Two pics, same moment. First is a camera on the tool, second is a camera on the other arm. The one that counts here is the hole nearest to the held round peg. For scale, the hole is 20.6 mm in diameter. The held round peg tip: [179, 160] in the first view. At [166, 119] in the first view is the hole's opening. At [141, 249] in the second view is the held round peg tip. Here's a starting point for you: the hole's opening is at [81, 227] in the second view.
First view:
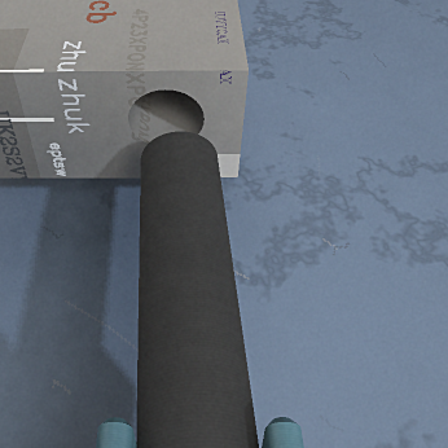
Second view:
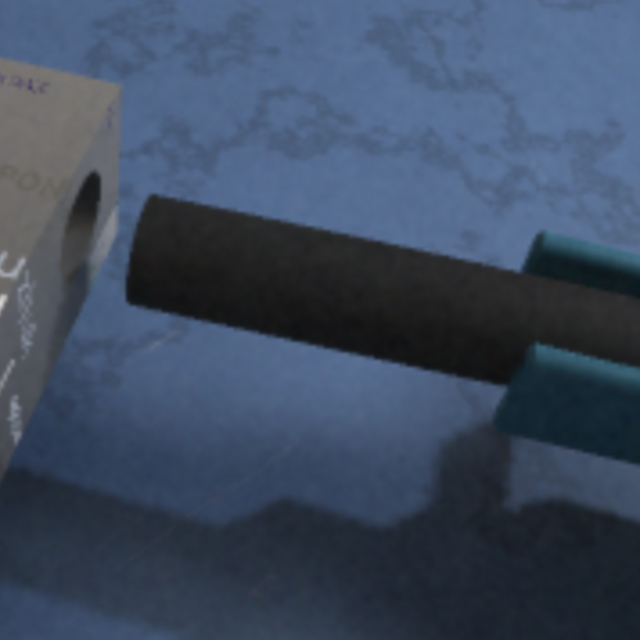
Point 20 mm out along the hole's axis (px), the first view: [164, 173]
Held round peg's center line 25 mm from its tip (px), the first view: [183, 236]
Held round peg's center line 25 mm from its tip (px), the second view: [278, 278]
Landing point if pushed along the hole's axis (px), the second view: [87, 234]
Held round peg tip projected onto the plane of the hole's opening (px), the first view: [179, 134]
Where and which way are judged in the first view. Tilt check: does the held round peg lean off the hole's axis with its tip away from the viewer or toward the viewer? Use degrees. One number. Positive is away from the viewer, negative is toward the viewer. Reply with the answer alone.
2
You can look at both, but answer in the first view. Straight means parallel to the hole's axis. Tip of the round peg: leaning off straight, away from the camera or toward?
Away
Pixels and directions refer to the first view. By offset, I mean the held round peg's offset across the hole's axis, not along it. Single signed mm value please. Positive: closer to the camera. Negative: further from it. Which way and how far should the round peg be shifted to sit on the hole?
5.3
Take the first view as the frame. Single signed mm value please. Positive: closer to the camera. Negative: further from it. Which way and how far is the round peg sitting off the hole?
-5.3
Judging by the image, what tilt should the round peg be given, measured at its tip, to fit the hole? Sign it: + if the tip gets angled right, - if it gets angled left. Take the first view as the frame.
2°
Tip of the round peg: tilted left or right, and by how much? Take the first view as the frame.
Left by 2°
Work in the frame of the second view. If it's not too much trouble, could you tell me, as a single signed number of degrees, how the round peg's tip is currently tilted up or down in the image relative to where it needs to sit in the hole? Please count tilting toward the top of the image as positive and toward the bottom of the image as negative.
-3°
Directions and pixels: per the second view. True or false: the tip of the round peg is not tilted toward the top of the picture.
True
